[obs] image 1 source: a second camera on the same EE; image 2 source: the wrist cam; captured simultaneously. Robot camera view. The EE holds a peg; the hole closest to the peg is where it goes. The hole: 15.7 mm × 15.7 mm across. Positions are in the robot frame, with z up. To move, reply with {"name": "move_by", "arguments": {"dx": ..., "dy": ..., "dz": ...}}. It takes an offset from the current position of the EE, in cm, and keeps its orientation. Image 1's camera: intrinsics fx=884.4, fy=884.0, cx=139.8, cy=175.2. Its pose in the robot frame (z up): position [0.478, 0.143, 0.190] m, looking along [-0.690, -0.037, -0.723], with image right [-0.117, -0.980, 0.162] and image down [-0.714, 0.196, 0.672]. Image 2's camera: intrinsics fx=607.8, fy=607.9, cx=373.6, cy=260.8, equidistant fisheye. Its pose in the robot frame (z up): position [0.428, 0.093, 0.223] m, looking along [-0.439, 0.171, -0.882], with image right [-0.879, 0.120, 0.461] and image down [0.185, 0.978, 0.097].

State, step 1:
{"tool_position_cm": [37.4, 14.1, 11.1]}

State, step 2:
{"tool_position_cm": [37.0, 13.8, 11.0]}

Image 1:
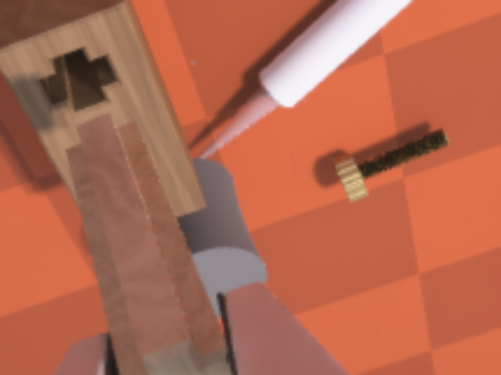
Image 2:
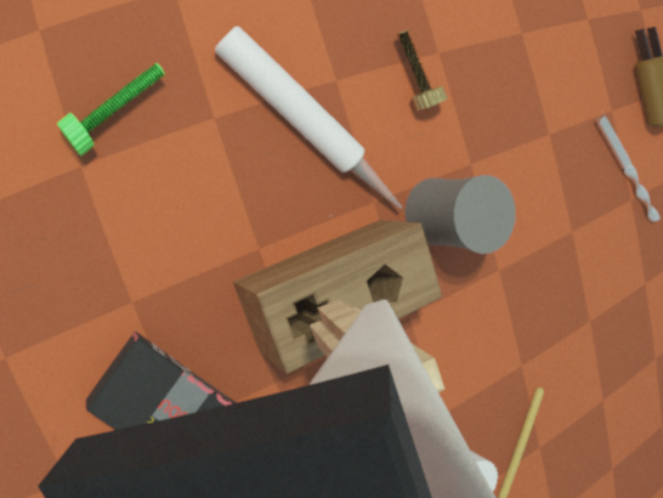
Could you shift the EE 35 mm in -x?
{"name": "move_by", "arguments": {"dx": -3.5, "dy": 0.0, "dz": 0.0}}

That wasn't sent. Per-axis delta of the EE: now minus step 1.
[-0.4, -0.3, -0.1]
